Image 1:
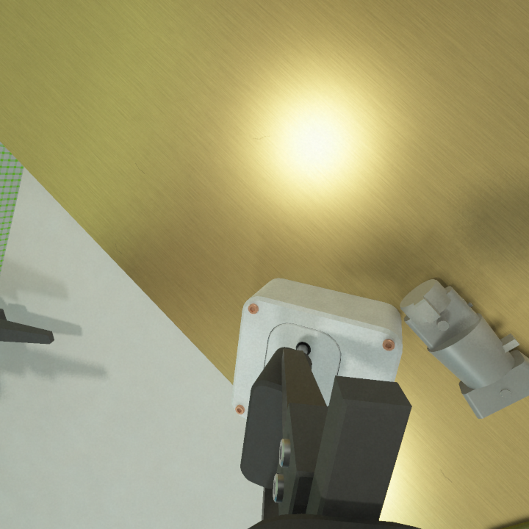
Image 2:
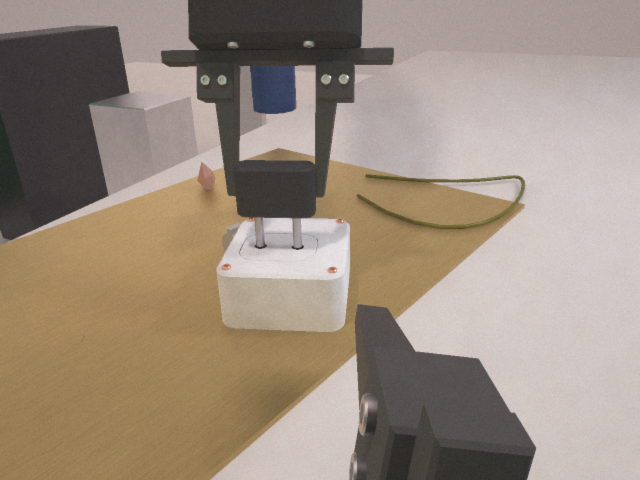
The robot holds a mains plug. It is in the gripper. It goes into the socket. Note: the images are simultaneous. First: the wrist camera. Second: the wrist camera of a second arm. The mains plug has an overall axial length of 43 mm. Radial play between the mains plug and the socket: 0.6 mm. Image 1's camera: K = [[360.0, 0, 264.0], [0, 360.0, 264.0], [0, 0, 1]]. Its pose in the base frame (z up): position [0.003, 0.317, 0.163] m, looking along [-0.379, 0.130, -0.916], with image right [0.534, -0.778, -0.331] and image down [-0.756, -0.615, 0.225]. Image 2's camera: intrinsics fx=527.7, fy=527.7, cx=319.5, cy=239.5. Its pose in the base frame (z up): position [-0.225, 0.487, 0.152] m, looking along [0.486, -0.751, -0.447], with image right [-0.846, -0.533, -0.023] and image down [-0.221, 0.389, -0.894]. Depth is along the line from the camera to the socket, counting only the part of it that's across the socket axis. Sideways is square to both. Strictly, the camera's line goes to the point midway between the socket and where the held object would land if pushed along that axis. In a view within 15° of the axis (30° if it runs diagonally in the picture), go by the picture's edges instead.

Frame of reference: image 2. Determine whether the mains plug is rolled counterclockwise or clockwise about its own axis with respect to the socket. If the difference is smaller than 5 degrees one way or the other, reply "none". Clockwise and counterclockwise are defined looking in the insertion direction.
none
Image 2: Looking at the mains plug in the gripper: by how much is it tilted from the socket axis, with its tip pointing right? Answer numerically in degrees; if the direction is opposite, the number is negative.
0
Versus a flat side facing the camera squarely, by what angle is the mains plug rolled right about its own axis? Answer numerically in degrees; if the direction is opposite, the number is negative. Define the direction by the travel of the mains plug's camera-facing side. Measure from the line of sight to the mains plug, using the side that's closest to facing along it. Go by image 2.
-11
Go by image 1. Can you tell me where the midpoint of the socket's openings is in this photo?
(299, 369)
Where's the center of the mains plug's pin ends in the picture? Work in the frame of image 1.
(299, 369)
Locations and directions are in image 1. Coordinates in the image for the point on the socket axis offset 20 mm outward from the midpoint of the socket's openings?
(286, 396)
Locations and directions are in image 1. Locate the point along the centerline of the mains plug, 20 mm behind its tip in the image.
(286, 396)
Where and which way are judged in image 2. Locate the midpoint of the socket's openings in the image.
(279, 246)
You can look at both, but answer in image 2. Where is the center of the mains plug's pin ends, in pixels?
(279, 246)
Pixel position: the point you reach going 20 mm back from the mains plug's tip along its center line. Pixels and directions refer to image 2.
(276, 209)
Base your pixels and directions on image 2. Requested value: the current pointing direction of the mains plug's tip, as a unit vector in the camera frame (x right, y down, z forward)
[0.02, 0.89, 0.45]
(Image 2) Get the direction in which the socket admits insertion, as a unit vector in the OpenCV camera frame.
[0.02, 0.89, 0.45]
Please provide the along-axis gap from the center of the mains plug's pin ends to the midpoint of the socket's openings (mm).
0 mm
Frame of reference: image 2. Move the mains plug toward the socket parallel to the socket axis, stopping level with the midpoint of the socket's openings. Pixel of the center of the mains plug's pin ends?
(279, 246)
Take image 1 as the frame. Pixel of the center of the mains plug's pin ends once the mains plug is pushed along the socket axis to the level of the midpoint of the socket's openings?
(299, 369)
